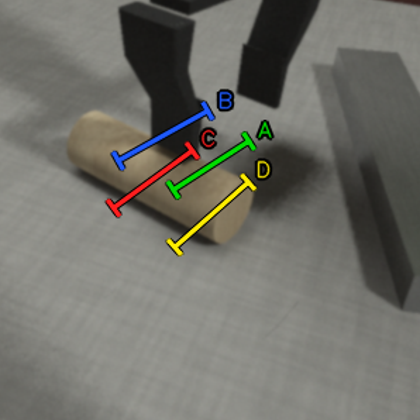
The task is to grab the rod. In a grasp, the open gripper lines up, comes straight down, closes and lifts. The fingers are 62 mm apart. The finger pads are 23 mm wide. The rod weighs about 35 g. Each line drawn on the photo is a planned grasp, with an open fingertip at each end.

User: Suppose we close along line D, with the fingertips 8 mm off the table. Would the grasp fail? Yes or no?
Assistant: No
